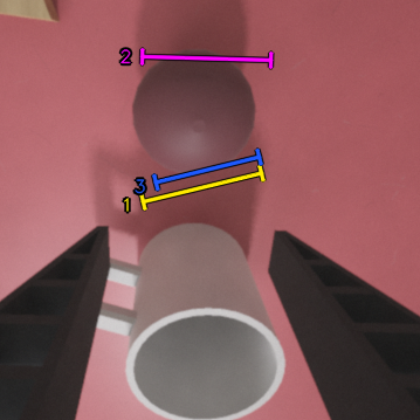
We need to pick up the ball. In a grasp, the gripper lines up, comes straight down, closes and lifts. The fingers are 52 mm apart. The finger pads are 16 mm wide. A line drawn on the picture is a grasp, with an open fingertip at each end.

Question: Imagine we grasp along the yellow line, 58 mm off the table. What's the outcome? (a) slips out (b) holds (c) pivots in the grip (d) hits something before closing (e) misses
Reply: e
